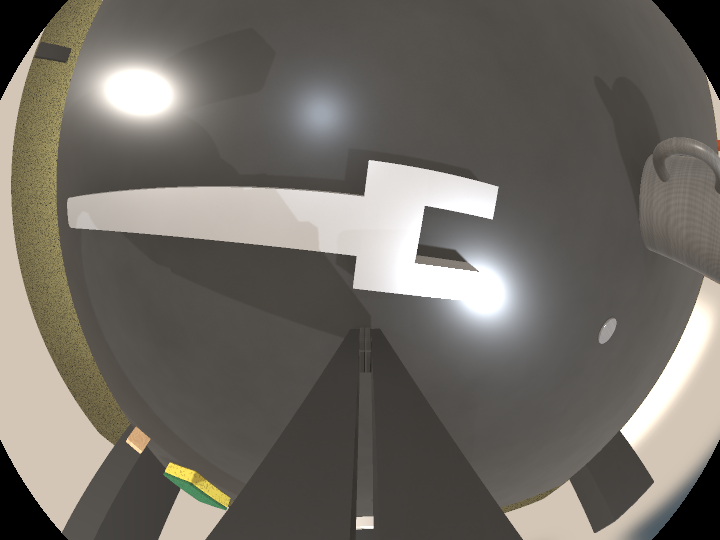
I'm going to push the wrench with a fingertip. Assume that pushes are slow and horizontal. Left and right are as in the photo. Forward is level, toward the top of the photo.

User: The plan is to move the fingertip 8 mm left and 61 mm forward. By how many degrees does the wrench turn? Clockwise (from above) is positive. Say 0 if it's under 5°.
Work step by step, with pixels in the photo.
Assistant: The push goes from (365, 338) to (345, 207).
In the photo, it goes mostly up.
The center of mass is at (205, 211).
The push's line passes right of the center of mass.
Pushing up, right of the center of mass, turns it counterclockwise.
Answer: -14
